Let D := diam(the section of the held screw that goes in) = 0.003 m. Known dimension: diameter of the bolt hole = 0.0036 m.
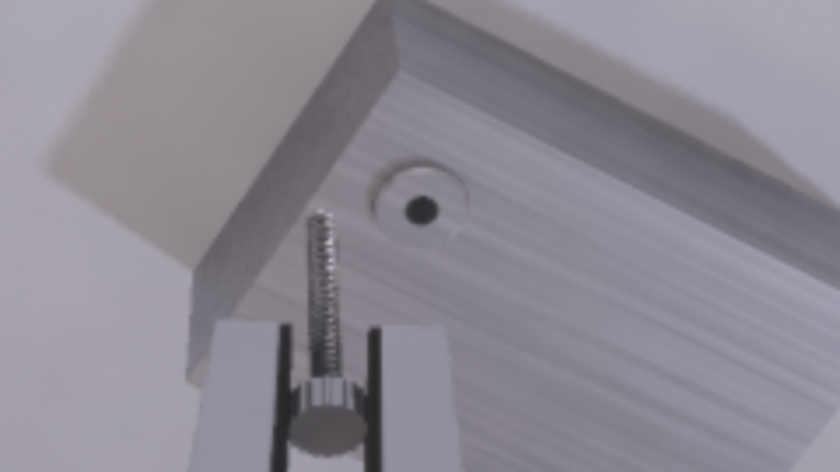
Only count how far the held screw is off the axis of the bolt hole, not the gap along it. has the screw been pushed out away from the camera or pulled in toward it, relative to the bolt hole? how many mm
pulled in toward the camera, 7.9 mm

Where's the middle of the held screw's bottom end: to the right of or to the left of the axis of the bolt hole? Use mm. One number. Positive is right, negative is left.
-10.2

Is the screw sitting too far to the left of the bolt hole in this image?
Yes

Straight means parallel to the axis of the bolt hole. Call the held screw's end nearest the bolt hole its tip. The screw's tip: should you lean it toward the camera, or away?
away

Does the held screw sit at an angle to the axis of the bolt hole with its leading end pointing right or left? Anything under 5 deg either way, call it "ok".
ok
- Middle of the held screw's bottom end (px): (320, 219)
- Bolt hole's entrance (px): (421, 210)
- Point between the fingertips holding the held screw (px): (328, 377)
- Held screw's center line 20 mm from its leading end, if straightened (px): (327, 372)
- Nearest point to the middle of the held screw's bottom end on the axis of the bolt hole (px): (430, 277)
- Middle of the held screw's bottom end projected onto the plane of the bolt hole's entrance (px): (318, 155)
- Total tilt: 11 deg
